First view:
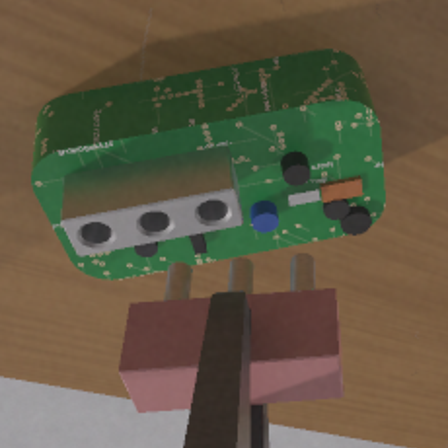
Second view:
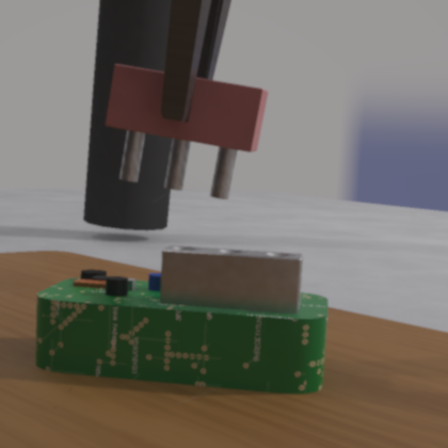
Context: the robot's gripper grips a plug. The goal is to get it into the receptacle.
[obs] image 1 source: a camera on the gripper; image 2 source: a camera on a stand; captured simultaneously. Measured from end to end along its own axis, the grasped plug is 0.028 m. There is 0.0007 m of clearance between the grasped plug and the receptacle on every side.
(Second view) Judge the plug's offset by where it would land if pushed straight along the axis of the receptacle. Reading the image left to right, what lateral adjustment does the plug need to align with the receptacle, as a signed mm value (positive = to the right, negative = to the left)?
+16.0 mm
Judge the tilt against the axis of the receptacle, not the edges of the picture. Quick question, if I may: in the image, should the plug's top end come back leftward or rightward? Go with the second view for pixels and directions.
It should come back 7° leftward.
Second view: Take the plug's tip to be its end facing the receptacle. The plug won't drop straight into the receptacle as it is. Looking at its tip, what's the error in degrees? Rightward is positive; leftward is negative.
-7°
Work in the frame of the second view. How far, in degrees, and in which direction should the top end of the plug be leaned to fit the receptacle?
7° to the left
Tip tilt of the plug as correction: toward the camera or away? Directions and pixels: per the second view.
As correction, the tip should be tilted 3° toward the camera.
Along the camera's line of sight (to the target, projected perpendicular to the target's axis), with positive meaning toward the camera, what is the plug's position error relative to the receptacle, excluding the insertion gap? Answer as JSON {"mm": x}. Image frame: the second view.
{"mm": -3.1}
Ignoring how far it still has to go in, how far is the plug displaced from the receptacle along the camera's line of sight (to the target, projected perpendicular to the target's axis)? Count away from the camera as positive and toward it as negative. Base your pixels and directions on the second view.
+3.1 mm
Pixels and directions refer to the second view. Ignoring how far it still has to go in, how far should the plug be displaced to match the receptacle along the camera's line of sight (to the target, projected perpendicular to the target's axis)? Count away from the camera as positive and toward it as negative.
-3.1 mm
